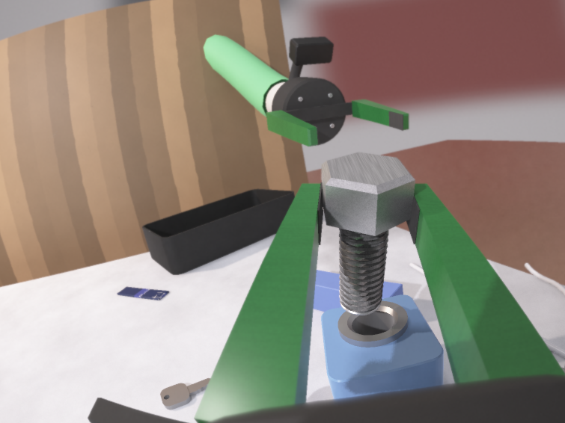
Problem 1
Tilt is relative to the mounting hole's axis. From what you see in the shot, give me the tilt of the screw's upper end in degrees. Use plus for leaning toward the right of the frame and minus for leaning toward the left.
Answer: 9°
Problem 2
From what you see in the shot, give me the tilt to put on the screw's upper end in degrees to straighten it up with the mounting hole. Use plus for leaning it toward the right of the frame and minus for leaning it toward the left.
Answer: -9°
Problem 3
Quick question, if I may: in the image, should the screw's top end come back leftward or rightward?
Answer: It should come back 9° leftward.
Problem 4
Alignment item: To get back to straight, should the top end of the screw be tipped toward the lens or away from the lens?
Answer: The top end should be tipped 14° away from the lens.
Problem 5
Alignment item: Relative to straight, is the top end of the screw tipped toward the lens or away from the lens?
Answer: The top end is tipped 14° toward the lens.
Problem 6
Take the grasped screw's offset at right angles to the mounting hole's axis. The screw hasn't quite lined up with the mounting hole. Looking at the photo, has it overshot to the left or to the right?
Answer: It has overshot to the left.
